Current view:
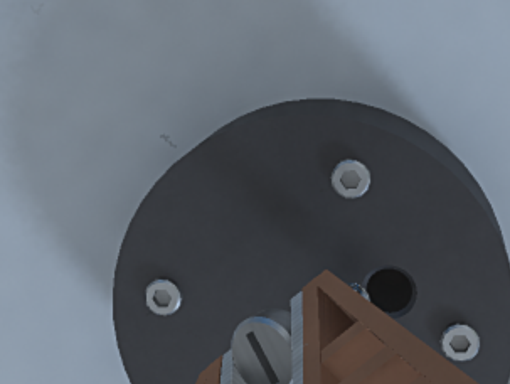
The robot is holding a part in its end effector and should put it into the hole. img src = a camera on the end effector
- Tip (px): (354,299)
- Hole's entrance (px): (388,292)
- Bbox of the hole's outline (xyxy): [365, 269, 412, 314]
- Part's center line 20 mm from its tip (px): (274,350)
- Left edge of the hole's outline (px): (366,287)
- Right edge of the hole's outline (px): (411,296)
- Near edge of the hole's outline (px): (392,270)
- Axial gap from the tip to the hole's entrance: 0.50 cm
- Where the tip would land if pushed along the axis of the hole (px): (357,287)
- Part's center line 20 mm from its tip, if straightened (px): (341,358)
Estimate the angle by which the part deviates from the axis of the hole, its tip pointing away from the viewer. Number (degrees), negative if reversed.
-4
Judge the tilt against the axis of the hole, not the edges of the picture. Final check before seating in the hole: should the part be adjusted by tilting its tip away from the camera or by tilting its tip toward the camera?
It should be adjusted by tilting its tip 4° away from the camera.
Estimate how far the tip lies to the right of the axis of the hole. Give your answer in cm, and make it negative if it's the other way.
-0.44
